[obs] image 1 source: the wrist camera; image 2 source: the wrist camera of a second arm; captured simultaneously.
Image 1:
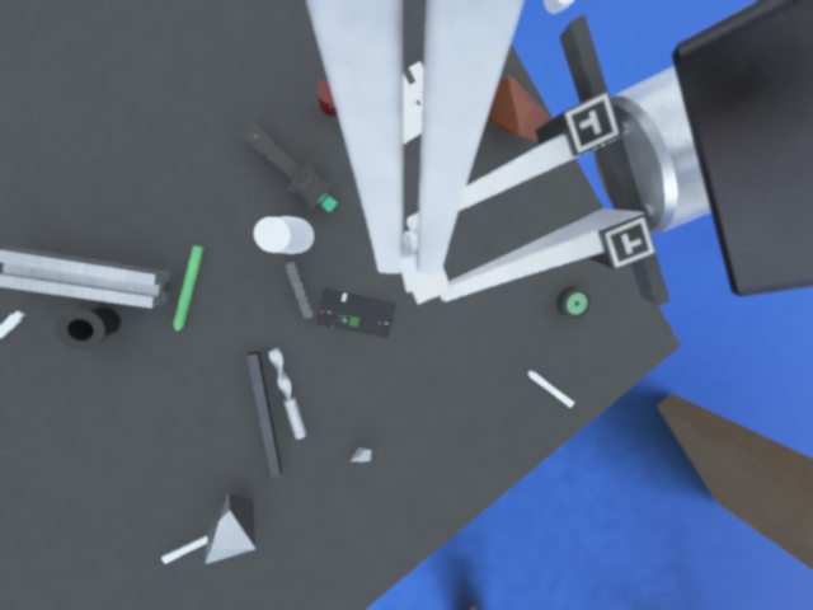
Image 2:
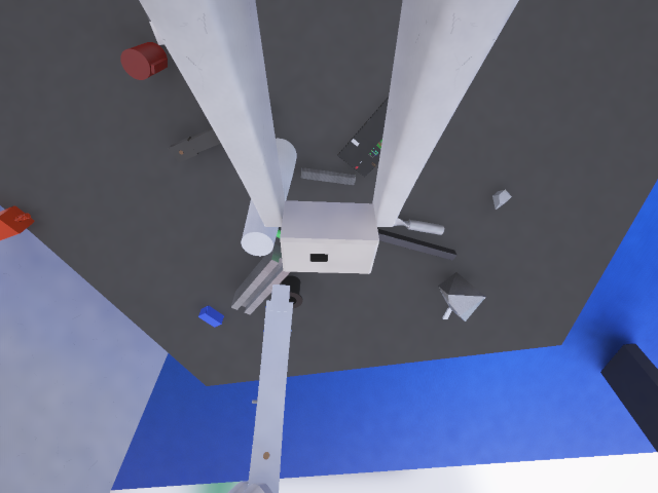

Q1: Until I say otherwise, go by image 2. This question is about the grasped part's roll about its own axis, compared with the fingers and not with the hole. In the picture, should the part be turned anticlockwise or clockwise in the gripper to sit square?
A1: clockwise

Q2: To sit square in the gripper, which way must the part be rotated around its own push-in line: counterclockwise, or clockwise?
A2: It must be rotated clockwise, by 13.6 degrees.

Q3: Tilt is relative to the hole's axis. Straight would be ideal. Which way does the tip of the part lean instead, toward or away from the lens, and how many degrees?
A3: Toward the lens, 5.3°

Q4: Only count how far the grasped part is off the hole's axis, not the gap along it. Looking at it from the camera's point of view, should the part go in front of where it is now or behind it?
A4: front

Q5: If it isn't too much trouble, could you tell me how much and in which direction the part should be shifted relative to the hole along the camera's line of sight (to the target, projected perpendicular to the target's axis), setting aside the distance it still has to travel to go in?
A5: 2 mm toward the camera

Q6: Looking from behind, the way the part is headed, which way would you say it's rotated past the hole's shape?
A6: Clockwise.

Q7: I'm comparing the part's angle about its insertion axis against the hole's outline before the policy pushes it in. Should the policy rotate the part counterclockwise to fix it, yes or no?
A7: Yes.

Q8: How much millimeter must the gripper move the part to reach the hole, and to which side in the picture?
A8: 11 mm to the right

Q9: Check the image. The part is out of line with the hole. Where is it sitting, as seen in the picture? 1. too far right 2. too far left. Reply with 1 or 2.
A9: 2
